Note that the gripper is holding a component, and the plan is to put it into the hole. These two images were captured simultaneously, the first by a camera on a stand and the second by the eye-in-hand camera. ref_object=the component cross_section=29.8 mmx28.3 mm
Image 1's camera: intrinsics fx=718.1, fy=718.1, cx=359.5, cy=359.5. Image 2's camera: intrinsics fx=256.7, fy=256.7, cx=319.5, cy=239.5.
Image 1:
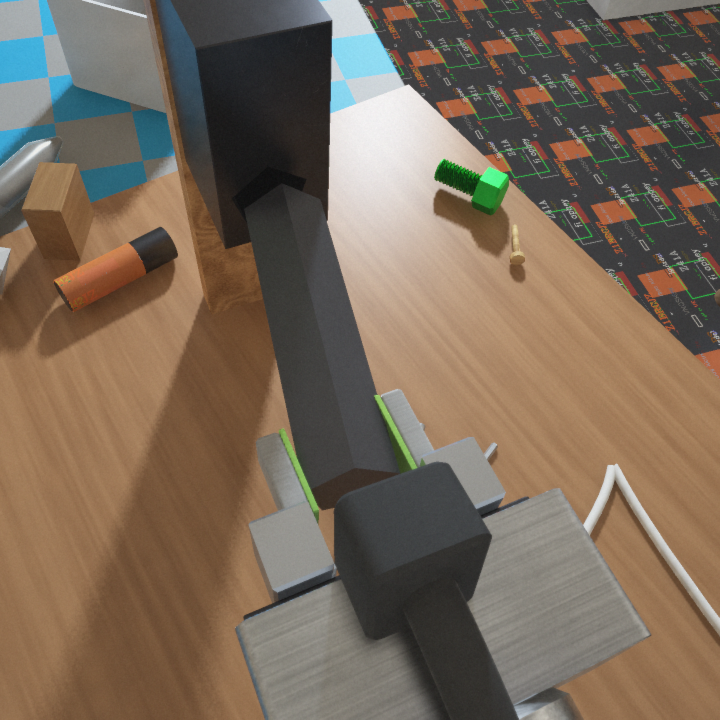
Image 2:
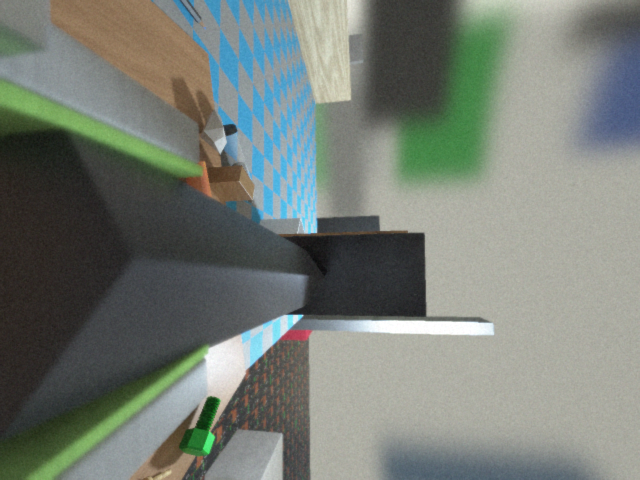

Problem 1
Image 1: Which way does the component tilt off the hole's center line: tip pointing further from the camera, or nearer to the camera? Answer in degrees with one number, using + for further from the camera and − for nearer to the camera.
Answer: 3
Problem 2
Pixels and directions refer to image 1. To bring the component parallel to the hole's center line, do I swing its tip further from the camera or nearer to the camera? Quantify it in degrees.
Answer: 3 degrees nearer
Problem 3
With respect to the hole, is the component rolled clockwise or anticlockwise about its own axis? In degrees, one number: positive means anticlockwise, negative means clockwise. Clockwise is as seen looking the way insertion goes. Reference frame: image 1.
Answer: 0
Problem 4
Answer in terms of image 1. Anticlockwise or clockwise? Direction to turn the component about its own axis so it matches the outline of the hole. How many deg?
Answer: 0 degrees
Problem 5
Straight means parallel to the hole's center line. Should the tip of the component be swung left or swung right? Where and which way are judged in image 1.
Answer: It should be swung left.
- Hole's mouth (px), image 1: (270, 198)
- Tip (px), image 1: (283, 213)
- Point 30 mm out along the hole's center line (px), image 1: (297, 250)
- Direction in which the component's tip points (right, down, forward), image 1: [-0.23, -0.82, 0.52]
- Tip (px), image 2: (296, 277)
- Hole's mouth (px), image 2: (299, 271)
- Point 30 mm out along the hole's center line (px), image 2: (285, 281)
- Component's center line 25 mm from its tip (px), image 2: (283, 276)
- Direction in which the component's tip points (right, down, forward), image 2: [0.16, 0.16, 0.98]
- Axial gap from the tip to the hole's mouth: 10.1 mm
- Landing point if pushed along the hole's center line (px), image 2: (300, 274)
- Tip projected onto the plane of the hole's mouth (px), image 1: (274, 196)
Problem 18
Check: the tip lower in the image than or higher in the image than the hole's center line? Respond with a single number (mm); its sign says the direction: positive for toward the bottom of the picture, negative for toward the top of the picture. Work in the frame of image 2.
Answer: 1.7
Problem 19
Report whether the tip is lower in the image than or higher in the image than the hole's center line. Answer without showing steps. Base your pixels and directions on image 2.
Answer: Lower
